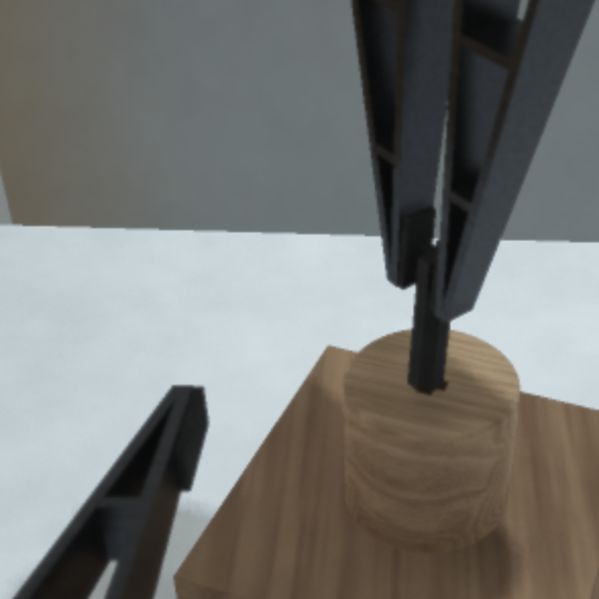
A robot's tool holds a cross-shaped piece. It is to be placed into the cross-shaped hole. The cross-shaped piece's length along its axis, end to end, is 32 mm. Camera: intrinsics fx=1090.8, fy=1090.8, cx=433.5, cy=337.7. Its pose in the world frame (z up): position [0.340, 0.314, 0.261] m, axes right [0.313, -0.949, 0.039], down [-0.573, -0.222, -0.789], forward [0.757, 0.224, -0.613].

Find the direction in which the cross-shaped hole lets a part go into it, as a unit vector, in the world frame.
[0.00, 0.00, -1.00]
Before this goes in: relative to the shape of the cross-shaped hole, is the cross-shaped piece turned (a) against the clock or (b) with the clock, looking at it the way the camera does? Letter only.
b
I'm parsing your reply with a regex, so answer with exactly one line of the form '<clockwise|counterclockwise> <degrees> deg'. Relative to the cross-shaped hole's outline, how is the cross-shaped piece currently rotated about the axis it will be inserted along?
clockwise 29 deg
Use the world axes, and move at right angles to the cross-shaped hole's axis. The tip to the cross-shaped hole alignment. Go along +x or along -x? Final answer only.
+x
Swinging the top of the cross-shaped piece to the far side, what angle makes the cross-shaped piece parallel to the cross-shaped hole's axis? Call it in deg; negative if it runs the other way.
1
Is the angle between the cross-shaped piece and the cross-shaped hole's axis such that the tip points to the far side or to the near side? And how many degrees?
1° to the far side
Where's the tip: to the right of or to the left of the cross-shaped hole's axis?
left
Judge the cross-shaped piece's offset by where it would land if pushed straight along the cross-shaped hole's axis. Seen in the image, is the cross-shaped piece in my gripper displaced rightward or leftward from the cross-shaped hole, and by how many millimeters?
Leftward, 0.8 mm
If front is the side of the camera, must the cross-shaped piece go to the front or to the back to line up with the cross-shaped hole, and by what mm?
To the back, 2.7 mm.
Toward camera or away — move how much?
2.7 mm away from the camera.
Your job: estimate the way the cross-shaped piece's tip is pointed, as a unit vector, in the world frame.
[0.00, 0.05, -1.00]
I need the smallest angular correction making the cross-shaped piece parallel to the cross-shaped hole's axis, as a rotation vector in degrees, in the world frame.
[-3, 0, 0]
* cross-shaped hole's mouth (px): [429, 382]
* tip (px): [425, 379]
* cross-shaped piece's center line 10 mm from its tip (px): [429, 343]
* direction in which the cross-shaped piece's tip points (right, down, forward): [-0.08, 0.78, 0.62]
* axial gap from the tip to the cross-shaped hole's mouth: 2.9 mm
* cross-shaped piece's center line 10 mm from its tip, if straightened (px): [427, 342]
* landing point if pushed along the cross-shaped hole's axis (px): [425, 390]
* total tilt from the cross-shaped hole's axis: 3°
